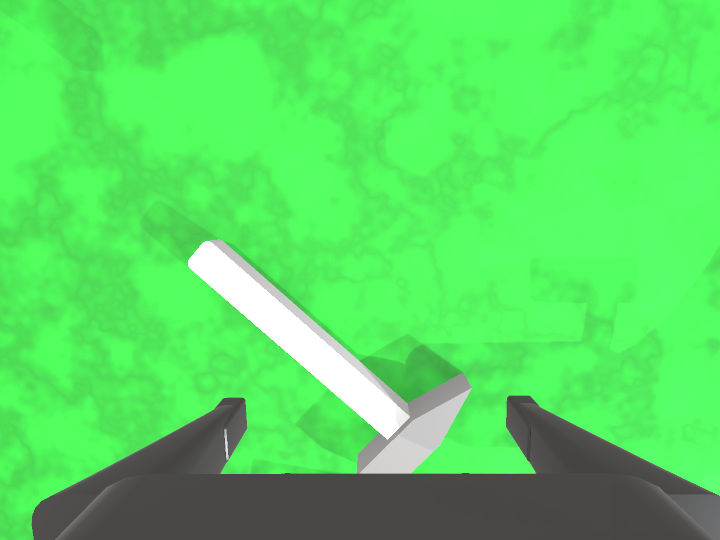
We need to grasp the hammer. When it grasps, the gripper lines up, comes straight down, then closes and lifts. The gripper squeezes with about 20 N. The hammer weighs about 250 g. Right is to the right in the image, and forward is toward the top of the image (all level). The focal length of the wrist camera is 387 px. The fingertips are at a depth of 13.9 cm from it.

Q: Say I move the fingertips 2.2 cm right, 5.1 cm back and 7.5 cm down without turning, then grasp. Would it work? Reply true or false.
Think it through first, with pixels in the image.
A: Open fingertips: (330, 432) and (494, 431)
Their height above the table: 1.6 cm
Way in: clear.
The fingers overlap it by 0.5 cm from their tips.
Width at the pads: 3.3 cm
Once gripped, the pads press on it about 5° from head-on.
Weight: about 250 g
Center of mass: (396, 427), 1.3 cm horizontally from the middle of where it's gripped
The pads can hold that.
Answer: true

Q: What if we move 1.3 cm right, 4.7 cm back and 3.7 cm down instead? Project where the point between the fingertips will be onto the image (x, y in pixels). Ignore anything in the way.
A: (401, 467)

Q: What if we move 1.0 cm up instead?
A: (375, 428)
